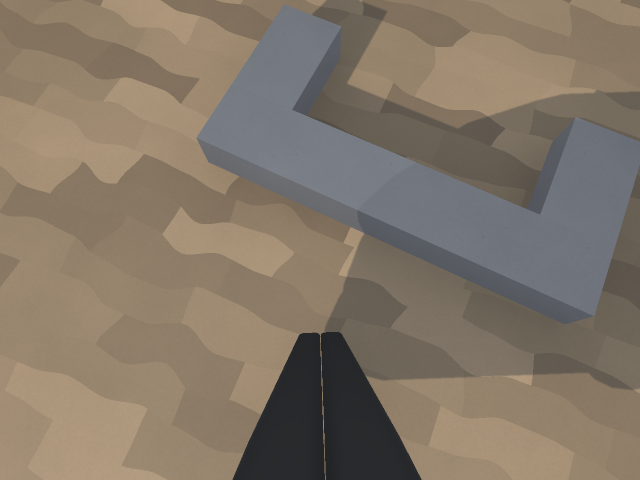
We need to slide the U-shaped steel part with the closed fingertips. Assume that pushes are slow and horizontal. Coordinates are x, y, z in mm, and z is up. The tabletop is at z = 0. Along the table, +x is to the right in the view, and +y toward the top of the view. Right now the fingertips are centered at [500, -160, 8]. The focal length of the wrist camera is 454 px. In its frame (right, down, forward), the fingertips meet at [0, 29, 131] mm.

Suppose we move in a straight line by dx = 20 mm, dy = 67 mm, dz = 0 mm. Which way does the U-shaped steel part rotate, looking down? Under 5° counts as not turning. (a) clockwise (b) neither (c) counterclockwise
a

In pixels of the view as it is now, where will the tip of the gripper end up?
[379, 138]

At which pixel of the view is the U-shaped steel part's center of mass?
[406, 172]

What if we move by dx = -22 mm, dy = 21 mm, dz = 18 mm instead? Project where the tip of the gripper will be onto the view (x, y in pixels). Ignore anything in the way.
[238, 254]

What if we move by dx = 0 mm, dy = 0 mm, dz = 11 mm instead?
[320, 337]

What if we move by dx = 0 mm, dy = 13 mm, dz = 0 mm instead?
[320, 296]
